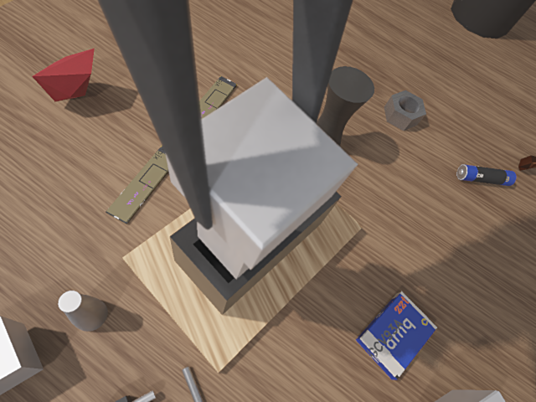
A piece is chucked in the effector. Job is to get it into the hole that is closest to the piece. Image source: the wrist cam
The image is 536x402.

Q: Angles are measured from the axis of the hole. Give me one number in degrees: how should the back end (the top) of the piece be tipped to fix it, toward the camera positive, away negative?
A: -4°
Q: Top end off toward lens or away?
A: toward
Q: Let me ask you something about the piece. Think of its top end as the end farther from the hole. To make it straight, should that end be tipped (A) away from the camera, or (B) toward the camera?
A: A
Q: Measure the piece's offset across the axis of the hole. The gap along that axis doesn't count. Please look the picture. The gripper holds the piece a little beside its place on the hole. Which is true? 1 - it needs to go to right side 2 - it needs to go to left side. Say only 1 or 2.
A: 2
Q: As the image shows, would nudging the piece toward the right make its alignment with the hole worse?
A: Yes
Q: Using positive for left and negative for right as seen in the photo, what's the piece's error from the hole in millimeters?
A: -3.3 mm
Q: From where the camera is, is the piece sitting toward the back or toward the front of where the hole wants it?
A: front
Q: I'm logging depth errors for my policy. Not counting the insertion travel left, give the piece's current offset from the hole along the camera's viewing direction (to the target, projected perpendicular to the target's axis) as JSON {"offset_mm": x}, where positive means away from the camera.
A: {"offset_mm": -2.4}
